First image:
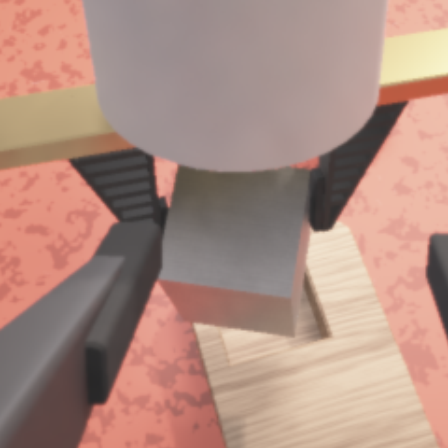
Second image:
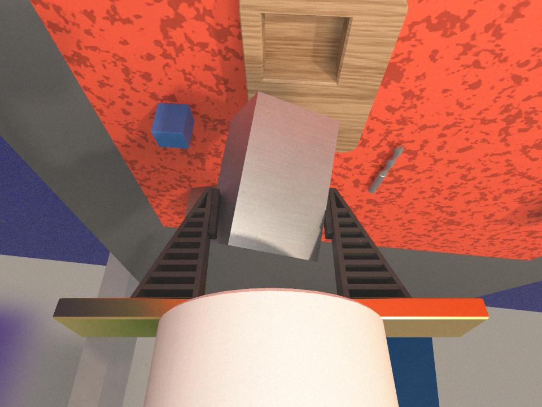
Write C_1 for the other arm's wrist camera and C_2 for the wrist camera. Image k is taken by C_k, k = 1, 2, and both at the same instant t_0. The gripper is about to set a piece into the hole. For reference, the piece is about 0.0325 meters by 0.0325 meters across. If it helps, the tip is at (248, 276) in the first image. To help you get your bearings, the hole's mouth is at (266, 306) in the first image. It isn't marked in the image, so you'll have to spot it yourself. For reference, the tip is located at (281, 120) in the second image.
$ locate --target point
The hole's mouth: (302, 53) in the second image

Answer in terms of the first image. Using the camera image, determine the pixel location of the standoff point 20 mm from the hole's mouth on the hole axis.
(265, 274)

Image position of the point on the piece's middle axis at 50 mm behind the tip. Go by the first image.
(234, 225)

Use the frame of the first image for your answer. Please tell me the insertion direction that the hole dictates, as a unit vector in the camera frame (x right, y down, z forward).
[0.00, 0.53, 0.85]

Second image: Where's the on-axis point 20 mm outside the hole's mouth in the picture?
(300, 90)

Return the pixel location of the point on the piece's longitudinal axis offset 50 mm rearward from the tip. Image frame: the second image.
(258, 246)

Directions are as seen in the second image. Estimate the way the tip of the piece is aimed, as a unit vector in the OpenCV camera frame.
[0.18, -0.97, 0.15]

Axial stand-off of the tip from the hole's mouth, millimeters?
31 mm

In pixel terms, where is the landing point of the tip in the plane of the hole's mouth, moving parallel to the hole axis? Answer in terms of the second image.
(286, 62)

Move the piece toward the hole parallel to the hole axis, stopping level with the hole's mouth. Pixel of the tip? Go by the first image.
(252, 324)

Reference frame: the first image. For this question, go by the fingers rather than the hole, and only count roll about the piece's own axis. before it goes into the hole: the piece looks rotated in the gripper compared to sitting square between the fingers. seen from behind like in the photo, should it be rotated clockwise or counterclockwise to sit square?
counterclockwise

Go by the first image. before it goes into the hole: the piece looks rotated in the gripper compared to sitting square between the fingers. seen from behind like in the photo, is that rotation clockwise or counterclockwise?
clockwise

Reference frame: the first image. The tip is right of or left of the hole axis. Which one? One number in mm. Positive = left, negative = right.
+5

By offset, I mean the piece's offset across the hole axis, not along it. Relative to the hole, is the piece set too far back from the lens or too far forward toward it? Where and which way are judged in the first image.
Too far forward toward the lens, 7 mm.

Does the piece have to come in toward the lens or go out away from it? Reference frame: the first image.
out

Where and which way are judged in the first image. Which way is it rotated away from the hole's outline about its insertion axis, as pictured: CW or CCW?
CW

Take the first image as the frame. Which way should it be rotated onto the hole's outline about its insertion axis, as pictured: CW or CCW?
CCW

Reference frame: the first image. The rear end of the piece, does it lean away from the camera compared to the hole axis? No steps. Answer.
No

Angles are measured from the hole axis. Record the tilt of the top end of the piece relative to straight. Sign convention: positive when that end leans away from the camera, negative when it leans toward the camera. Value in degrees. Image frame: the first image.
-17°

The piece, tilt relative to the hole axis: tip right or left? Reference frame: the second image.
Right

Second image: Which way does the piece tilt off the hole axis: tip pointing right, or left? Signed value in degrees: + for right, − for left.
+6
